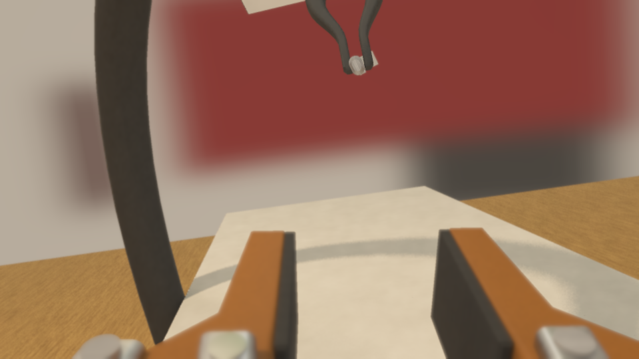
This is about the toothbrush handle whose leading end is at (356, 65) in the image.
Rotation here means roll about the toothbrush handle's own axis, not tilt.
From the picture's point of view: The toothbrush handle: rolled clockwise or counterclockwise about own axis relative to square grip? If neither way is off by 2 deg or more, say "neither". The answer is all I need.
Counterclockwise
